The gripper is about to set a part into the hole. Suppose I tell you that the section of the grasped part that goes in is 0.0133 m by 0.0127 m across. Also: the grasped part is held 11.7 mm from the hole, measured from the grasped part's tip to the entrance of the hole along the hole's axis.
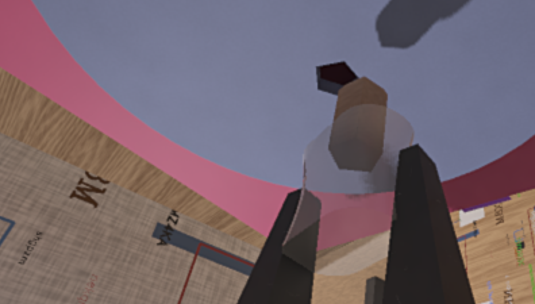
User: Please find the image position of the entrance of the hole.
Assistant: [337, 79]

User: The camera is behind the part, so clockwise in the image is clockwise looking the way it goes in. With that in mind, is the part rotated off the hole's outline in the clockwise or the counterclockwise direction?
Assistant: It's rotated off in the counterclockwise direction.

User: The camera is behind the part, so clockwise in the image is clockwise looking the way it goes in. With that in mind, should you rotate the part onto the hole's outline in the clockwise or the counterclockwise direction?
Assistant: Rotate it in the clockwise direction.

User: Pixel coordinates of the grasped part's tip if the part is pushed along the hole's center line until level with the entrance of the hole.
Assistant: [367, 64]

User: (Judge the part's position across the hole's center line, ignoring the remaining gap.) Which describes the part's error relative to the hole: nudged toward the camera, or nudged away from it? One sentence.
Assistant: It's nudged toward the camera.

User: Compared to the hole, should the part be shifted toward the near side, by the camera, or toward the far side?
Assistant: Toward the far side, 7.7 mm.

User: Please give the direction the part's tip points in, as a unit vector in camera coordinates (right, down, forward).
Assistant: [0.08, -0.78, 0.63]

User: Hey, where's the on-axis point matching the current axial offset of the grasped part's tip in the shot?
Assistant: [332, 106]

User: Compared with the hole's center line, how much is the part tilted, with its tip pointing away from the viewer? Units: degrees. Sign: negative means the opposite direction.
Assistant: 0

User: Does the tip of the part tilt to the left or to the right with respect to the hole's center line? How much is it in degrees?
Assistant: 0 deg

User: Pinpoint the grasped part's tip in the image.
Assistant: [364, 91]

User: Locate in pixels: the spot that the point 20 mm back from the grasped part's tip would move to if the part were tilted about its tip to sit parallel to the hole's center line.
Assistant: [356, 145]
